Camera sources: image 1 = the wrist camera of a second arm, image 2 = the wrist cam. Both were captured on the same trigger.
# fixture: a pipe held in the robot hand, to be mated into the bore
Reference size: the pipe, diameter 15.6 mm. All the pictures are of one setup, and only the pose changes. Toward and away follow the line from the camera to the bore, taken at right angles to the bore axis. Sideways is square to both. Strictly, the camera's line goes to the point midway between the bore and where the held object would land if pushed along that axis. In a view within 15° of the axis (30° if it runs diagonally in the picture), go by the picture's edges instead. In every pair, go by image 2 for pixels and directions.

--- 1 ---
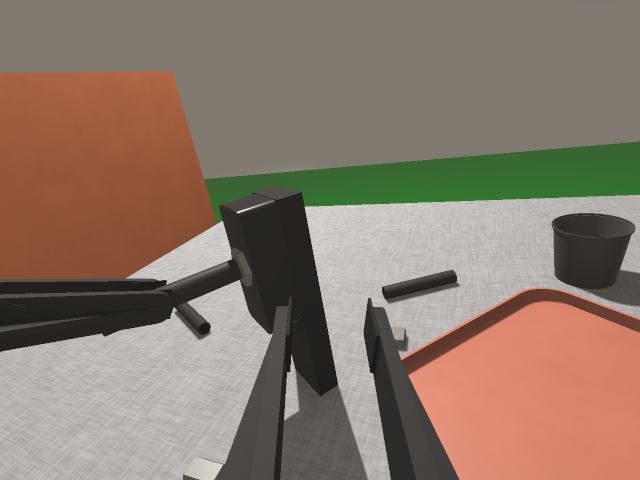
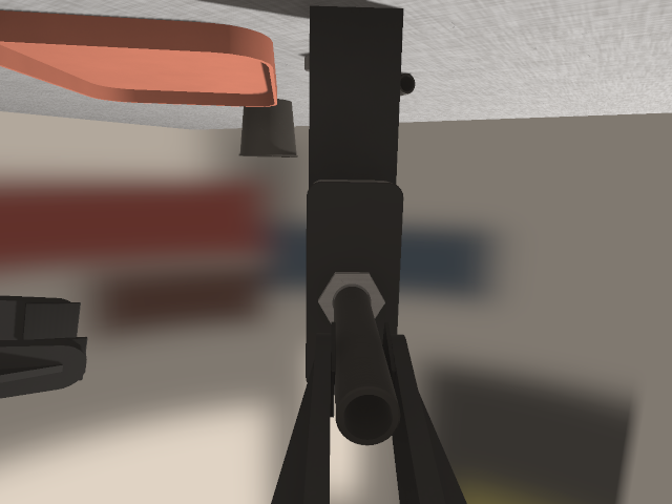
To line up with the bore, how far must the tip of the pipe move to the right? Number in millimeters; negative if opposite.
0

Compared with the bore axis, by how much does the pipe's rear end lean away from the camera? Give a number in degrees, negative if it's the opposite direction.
0.0

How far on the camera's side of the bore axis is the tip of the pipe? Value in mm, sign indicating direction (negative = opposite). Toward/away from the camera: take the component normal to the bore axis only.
0

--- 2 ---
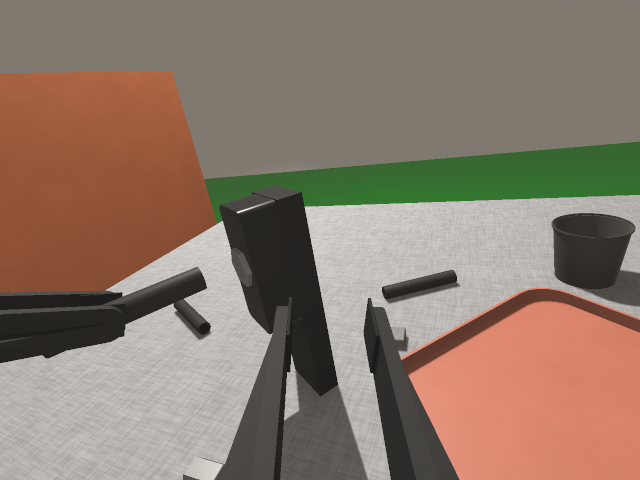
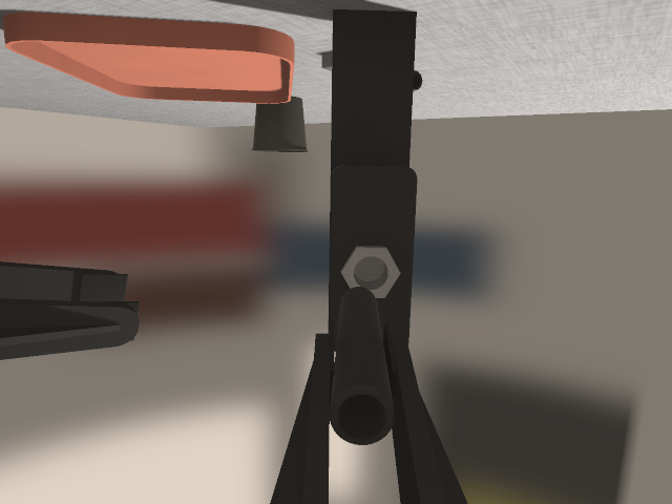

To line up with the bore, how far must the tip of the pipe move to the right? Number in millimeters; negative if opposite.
+9

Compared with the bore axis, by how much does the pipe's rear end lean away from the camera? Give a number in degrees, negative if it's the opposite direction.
-0.9

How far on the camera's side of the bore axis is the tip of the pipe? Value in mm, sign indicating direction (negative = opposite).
-5

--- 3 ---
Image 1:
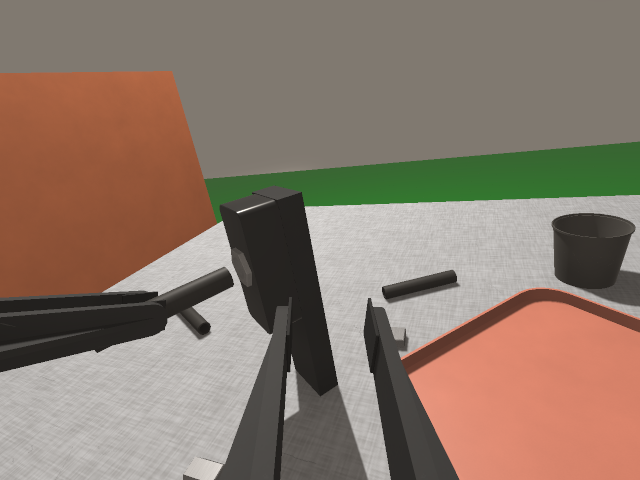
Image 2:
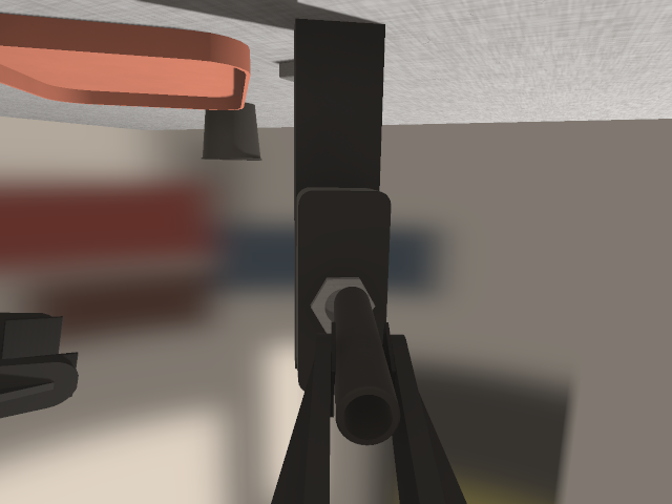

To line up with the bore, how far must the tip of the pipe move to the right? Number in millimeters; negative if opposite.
-4

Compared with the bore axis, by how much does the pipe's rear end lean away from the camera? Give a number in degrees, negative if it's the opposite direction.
-2.7

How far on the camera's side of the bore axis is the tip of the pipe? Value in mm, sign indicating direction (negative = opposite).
+3

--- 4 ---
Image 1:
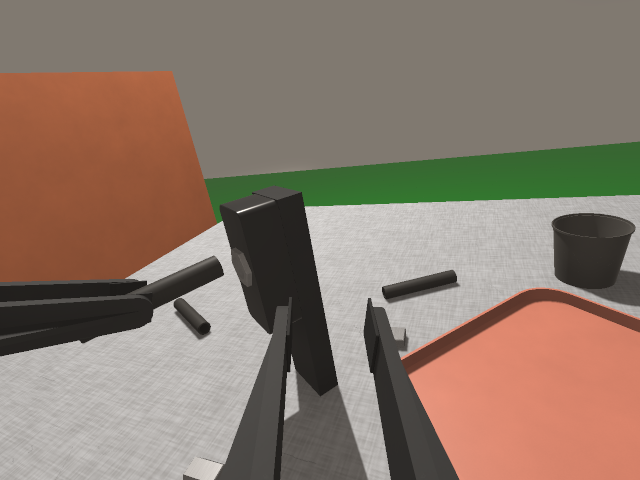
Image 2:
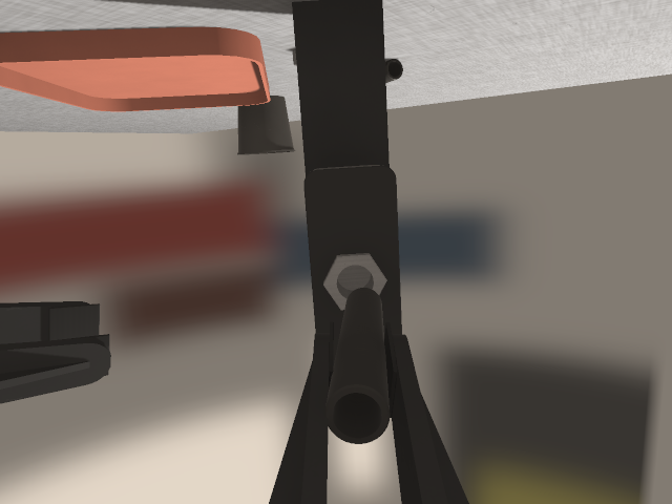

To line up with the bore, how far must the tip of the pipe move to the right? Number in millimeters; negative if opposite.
-2

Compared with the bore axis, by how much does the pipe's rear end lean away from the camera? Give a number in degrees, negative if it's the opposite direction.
-2.5

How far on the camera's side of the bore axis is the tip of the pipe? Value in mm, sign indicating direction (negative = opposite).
-7

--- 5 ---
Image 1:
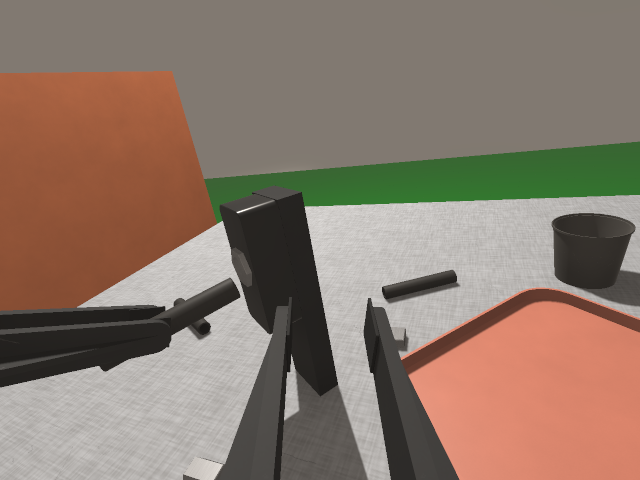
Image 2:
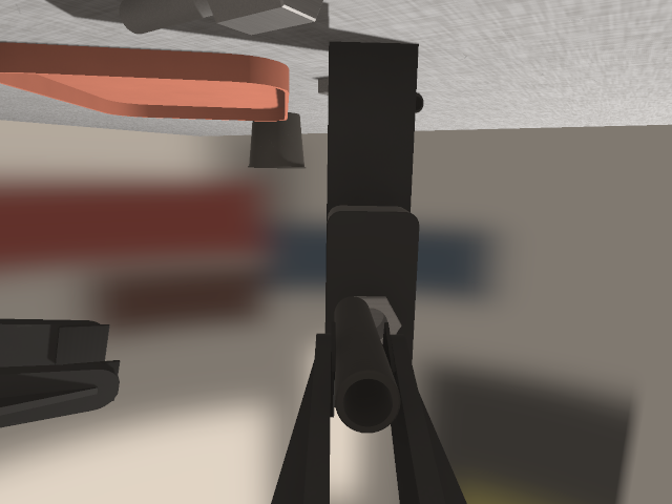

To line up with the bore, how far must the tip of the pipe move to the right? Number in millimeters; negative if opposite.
+7

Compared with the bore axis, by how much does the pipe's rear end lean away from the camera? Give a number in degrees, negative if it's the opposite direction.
-5.4

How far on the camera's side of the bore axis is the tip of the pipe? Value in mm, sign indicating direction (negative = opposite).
+10

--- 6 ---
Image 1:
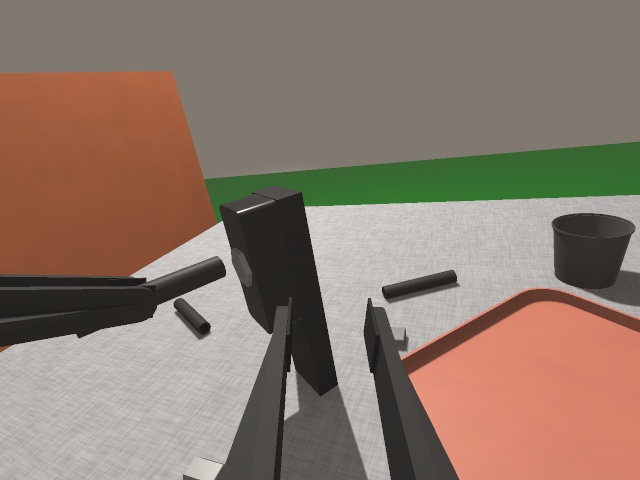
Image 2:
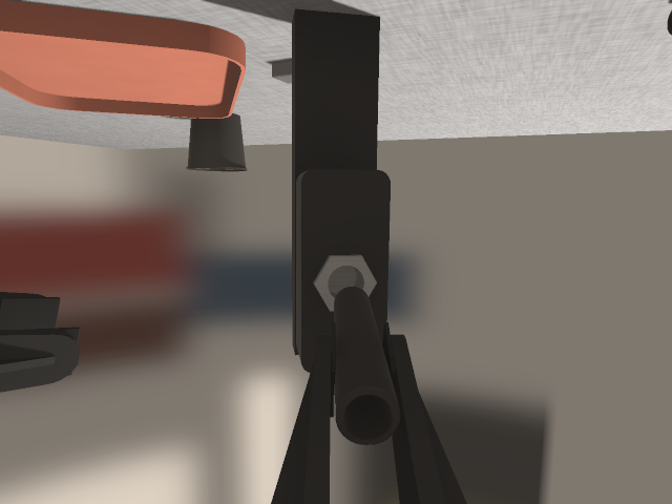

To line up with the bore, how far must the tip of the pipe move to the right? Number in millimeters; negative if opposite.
0

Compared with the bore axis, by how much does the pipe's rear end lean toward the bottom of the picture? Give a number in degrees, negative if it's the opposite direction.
+3.6

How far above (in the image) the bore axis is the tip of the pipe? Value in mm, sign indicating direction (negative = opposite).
-6
